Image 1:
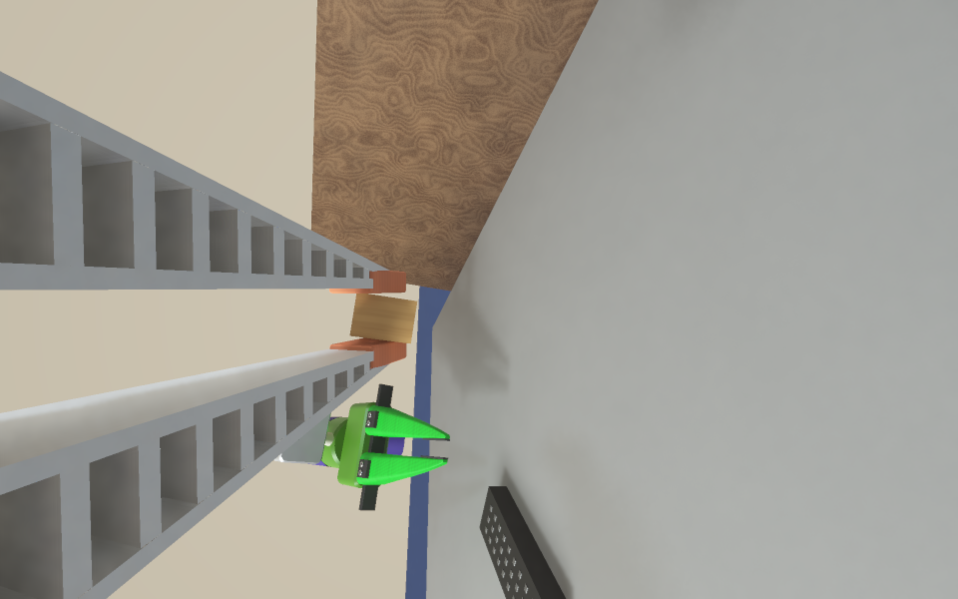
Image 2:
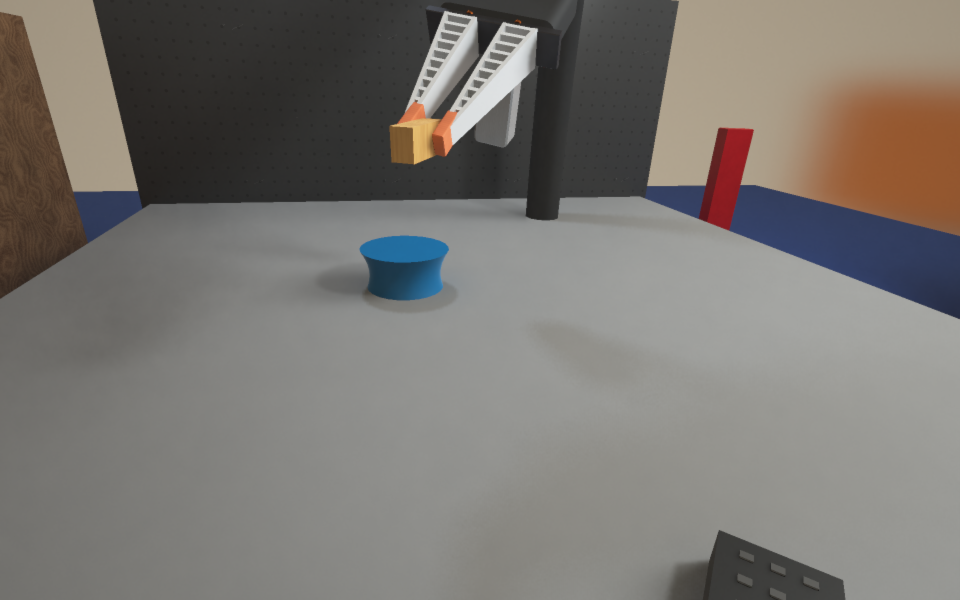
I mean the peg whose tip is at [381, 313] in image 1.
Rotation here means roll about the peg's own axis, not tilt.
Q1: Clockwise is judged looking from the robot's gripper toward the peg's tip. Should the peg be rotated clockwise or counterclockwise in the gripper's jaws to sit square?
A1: counterclockwise

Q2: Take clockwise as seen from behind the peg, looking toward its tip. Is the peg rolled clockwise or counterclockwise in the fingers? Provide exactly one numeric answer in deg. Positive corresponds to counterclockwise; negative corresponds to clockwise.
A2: -9

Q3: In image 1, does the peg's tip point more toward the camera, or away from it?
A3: away
